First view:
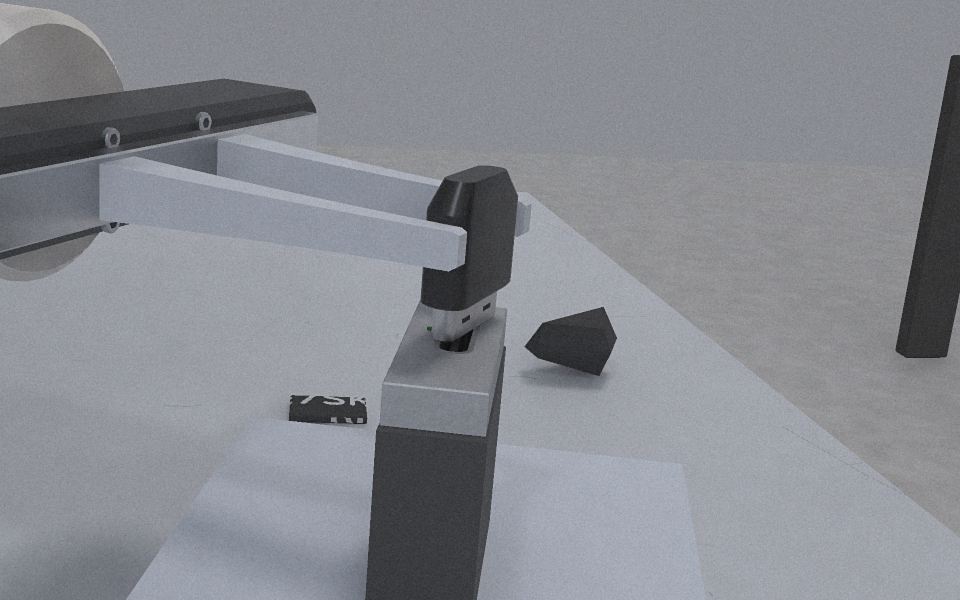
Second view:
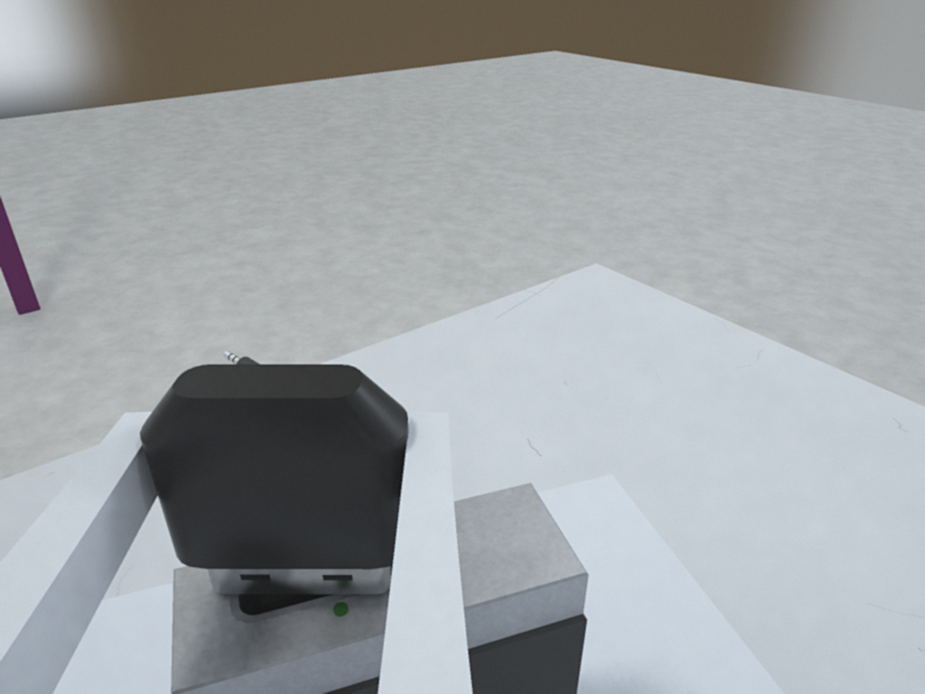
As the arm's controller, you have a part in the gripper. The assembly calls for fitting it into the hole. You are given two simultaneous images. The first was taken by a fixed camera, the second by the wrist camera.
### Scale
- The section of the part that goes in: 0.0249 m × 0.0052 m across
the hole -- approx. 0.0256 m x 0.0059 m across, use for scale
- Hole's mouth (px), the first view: (458, 332)
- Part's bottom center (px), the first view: (464, 326)
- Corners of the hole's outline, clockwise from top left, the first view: (450, 313), (477, 316), (466, 353), (437, 350)
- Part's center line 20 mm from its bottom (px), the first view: (471, 236)
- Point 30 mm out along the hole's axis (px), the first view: (470, 193)
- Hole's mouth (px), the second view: (333, 577)
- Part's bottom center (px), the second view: (303, 579)
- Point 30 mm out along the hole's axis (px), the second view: (308, 402)
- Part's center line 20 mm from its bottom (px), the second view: (284, 469)
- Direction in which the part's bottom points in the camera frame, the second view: [0.00, 0.86, 0.52]
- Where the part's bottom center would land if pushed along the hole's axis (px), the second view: (303, 580)
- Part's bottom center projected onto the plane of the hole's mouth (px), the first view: (464, 327)

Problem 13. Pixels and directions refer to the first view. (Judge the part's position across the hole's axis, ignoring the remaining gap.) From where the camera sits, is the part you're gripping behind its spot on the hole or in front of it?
Behind

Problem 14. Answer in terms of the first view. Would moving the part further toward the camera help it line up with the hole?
Yes

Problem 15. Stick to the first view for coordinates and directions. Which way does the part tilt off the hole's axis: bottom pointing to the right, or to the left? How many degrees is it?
0 degrees

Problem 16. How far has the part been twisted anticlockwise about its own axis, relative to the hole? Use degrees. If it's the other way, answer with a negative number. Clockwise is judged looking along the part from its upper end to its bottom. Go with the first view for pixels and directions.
-19
